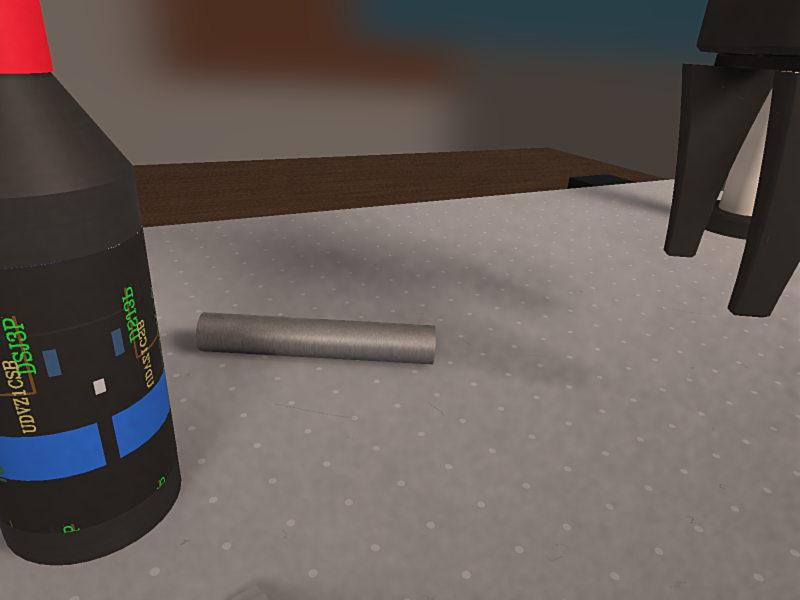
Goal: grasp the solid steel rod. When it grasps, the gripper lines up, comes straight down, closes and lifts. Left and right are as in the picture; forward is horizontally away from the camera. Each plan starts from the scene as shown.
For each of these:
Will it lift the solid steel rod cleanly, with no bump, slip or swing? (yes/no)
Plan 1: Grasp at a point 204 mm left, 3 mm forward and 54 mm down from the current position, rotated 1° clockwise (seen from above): yes
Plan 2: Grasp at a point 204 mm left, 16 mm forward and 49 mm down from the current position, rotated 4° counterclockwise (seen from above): yes
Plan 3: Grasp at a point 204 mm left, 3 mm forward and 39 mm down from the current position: no
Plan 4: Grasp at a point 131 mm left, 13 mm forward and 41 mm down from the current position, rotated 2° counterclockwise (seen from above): no
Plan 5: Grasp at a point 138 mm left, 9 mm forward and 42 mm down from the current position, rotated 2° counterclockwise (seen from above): no
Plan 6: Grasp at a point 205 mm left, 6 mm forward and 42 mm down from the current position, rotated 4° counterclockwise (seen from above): no
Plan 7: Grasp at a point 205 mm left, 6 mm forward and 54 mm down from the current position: yes
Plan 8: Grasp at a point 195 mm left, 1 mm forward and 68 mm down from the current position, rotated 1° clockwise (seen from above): no
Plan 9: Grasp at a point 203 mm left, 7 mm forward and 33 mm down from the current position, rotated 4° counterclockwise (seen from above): no
